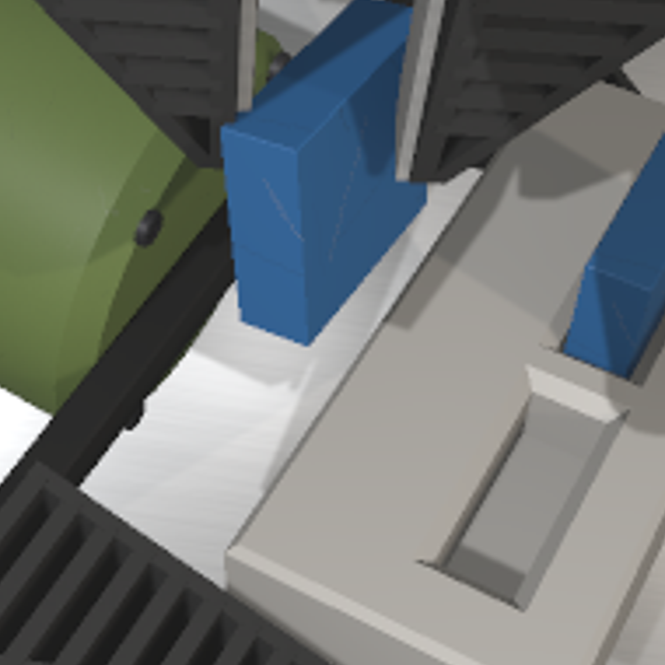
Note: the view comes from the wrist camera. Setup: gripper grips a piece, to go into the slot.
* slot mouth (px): (525, 481)
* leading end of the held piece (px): (337, 262)
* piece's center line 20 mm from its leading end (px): (331, 107)
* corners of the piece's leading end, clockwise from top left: (362, 185), (426, 205), (308, 348), (240, 323)
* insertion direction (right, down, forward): [0.00, 0.60, 0.80]
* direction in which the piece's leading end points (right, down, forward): [0.06, 0.70, 0.71]
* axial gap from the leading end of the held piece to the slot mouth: 25 mm
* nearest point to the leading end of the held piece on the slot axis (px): (557, 350)
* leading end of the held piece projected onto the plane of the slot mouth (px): (330, 396)
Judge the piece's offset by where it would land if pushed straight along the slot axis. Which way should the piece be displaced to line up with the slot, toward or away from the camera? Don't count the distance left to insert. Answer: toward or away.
toward
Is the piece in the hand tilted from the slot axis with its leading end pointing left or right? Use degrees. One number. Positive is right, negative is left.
+5
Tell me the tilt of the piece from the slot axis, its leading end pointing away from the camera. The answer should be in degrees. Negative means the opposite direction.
-7
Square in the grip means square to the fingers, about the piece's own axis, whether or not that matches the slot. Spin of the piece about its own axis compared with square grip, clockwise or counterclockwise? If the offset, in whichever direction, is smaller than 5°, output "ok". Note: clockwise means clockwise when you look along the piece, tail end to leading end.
clockwise
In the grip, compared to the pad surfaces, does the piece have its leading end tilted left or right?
right
